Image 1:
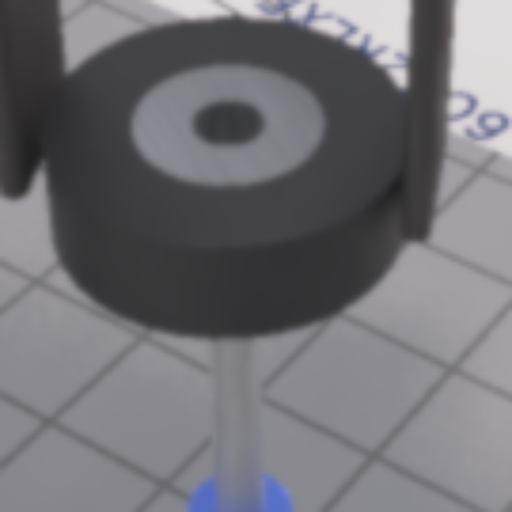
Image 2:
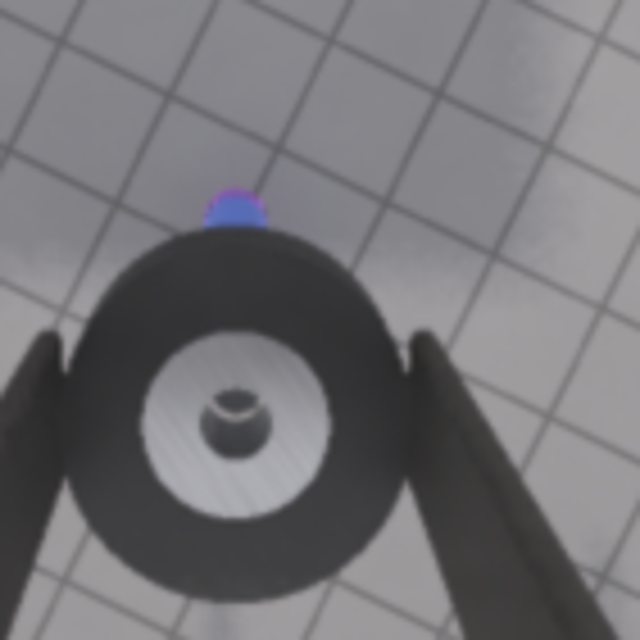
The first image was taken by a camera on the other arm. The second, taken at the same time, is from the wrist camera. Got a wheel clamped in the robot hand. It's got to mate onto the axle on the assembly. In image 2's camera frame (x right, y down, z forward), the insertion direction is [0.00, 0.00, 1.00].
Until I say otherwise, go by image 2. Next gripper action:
It's lined up and straight, so push it straight on.
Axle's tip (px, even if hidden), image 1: (230, 223)
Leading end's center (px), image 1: (231, 219)
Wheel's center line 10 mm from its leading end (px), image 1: (229, 156)
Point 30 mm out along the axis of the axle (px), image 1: (224, 24)
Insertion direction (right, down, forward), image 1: [-0.05, 0.78, 0.63]
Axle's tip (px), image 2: (236, 390)
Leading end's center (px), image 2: (236, 386)
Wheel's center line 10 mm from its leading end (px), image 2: (236, 411)
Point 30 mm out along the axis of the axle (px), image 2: (236, 476)
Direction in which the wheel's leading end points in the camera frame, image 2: [0.00, 0.00, 1.00]
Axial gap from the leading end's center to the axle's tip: 0.1 mm
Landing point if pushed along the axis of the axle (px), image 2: (236, 386)
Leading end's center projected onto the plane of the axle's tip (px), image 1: (231, 220)
